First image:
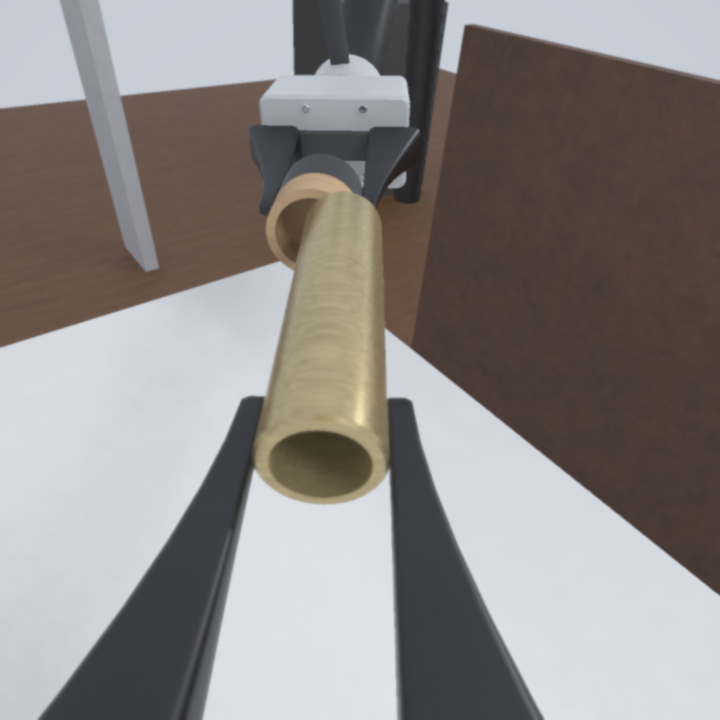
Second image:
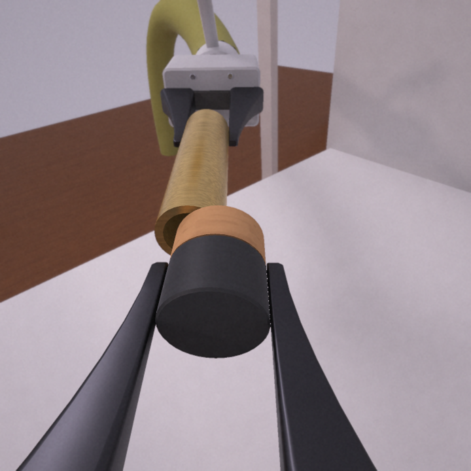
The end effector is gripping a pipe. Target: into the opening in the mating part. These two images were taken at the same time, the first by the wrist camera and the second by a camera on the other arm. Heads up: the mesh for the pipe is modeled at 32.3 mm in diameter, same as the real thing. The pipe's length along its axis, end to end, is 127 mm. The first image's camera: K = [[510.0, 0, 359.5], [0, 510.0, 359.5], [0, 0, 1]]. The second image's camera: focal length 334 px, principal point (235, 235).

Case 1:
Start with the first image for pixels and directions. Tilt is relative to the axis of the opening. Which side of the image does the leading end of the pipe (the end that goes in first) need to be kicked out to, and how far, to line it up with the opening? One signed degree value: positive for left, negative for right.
-2°

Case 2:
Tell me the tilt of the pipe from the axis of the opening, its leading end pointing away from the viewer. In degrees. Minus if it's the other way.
0

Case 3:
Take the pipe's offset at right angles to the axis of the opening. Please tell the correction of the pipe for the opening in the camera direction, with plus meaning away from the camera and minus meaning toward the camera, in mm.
+6 mm

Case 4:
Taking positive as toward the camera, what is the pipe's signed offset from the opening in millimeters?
+6 mm

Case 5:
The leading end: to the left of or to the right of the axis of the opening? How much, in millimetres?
right, 12 mm

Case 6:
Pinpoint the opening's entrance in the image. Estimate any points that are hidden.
(312, 234)

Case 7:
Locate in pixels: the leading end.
(343, 228)

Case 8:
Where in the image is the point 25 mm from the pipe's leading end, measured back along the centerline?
(340, 256)

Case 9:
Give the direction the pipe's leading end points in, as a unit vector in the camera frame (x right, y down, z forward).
[0.02, -0.64, 0.77]

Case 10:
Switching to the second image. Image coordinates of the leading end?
(190, 235)

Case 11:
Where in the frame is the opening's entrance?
(220, 241)

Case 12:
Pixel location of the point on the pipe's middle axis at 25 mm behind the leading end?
(195, 205)

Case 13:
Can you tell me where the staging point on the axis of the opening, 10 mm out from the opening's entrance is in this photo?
(221, 228)

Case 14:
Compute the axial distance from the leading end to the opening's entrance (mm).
1 mm

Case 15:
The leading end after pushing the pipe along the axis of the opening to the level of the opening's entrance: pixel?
(190, 236)

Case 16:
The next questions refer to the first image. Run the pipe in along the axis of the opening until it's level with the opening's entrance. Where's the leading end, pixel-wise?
(343, 228)

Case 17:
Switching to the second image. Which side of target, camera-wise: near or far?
Near.
